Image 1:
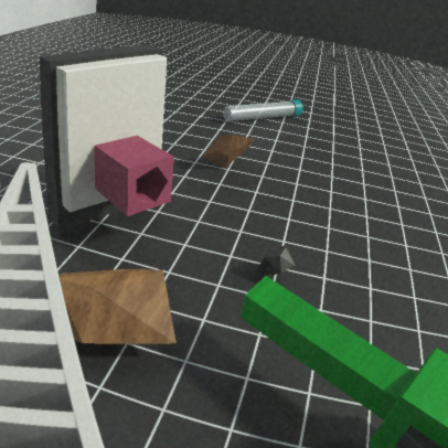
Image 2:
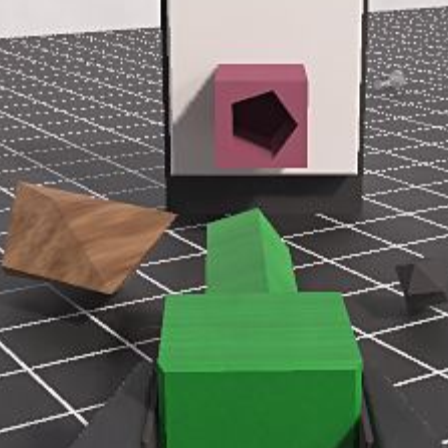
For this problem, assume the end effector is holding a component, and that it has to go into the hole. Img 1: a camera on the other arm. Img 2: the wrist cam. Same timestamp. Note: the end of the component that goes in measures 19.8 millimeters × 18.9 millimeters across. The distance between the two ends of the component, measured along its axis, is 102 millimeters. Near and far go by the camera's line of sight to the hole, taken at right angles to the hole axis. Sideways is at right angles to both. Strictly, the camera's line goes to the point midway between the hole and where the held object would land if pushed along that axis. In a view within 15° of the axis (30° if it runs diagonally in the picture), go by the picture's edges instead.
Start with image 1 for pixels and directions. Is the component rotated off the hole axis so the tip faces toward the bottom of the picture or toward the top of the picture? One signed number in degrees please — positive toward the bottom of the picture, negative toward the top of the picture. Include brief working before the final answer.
Tip at (256, 297)
50 mm back along its center line: (357, 366)
If it were straight, that would be at (354, 369)
The difference has a component of 4.5 px toward the top of the picture
At about 2.79 px/mm, that's 4.5 / 2.79 = 1.6 mm
Its tail end leans asin(1.6 / 50) = 2° that way, so its tip points toward the bottom of the picture
Final answer: 2
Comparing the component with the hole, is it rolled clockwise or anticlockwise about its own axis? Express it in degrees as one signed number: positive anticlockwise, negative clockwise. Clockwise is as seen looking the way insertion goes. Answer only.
0
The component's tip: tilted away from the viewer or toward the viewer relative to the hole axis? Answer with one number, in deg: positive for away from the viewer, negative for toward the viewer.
-1
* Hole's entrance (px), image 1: (150, 186)
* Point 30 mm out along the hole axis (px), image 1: (188, 212)
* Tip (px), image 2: (243, 248)
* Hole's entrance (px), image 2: (261, 125)
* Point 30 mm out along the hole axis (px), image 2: (261, 147)
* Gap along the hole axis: 80.2 mm
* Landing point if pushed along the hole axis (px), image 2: (247, 166)
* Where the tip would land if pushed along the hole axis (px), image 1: (143, 210)
